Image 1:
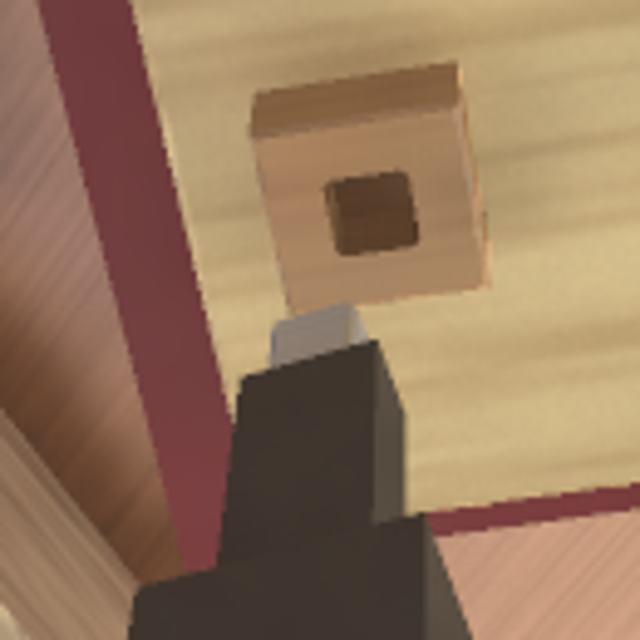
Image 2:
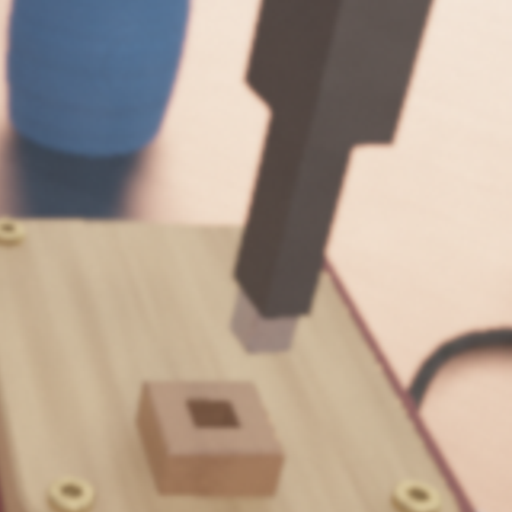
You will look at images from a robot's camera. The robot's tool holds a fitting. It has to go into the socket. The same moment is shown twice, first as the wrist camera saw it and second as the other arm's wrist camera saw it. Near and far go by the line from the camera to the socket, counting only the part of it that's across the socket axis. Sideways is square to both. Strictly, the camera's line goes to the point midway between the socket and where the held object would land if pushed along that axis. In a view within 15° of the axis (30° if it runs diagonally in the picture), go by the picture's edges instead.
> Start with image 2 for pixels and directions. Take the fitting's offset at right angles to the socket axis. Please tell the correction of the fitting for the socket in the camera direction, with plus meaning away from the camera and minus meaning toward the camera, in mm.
+2.0 mm

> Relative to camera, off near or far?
Near

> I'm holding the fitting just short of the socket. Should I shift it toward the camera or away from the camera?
I should shift it away from the camera.

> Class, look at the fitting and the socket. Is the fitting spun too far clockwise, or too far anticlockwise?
anticlockwise

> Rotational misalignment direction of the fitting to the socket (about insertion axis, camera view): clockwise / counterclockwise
counterclockwise

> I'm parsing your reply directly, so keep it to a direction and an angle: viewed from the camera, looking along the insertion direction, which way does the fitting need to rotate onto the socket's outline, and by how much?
clockwise 8°

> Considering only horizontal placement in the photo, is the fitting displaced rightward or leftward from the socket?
It's displaced rightward.
